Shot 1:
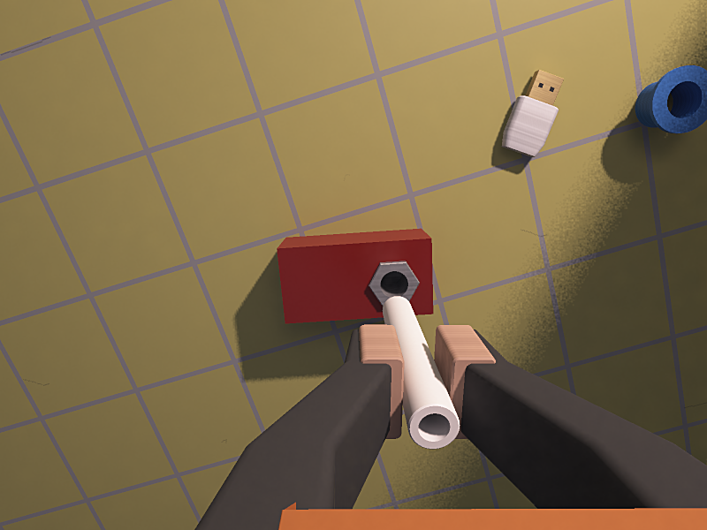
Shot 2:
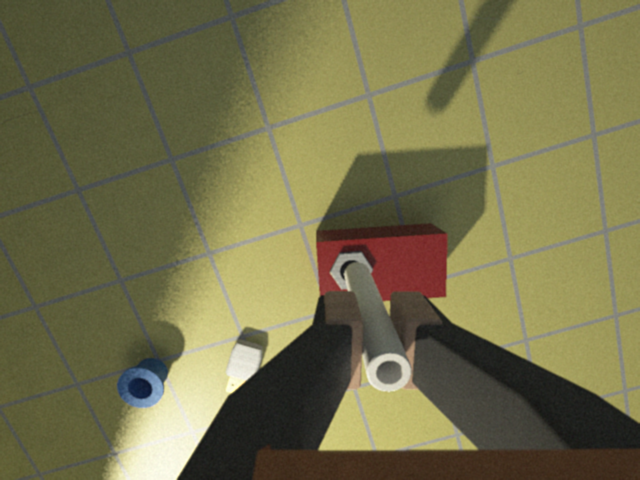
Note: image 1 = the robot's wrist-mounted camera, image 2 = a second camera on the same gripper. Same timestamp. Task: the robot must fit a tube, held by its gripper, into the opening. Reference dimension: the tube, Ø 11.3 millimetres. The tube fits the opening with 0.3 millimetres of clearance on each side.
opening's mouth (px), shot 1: [394, 284]
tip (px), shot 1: [396, 310]
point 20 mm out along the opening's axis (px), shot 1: [399, 299]
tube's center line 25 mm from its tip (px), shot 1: [405, 335]
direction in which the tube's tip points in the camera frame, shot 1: [-0.01, -0.24, 0.97]
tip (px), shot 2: [357, 274]
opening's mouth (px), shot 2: [351, 271]
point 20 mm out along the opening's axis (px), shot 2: [355, 285]
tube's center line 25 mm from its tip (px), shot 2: [364, 295]
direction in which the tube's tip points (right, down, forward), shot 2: [-0.01, -0.24, 0.97]
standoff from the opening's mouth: 18.2 mm
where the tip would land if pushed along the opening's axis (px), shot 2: [353, 262]
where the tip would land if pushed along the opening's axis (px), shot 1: [392, 295]
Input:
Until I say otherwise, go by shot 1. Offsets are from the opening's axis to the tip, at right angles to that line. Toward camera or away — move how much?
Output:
4.3 mm toward the camera.
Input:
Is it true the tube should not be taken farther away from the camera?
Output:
Yes
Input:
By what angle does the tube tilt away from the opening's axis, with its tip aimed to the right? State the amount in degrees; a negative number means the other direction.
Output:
0
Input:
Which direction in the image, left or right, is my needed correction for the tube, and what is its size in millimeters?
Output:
Right, 2.2 mm
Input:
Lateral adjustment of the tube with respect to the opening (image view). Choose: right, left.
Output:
Right
